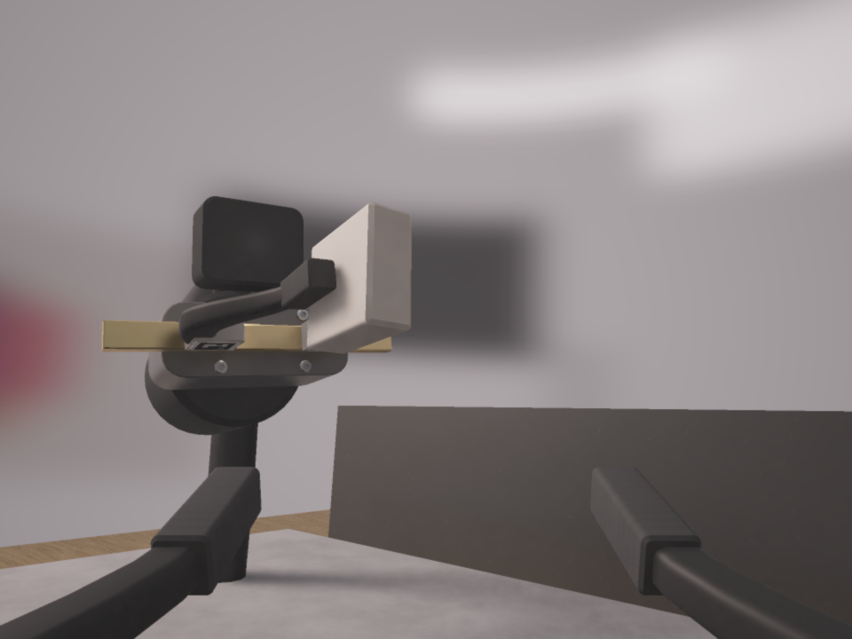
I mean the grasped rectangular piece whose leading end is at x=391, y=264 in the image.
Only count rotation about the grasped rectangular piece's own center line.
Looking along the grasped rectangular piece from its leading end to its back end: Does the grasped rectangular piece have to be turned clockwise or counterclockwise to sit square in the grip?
Counterclockwise

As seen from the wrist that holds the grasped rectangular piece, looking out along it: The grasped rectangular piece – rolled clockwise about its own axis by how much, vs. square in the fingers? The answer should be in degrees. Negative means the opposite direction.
-6
